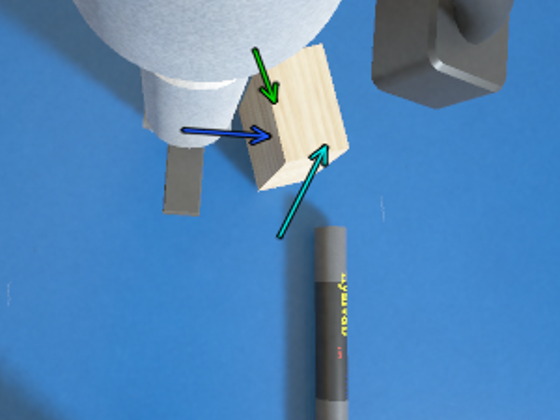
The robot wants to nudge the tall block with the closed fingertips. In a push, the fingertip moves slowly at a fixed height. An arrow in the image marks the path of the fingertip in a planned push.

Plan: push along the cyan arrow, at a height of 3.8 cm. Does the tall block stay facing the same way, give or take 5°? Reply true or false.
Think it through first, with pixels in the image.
The push goes from (279, 236) to (325, 147).
In the image, it goes mostly up.
The center of mass is at (286, 126). Projected to the push's height, it's at (289, 122).
The push's line passes right of the center of mass.
Pushing up, right of the center of mass, turns it counterclockwise.
Answer: false
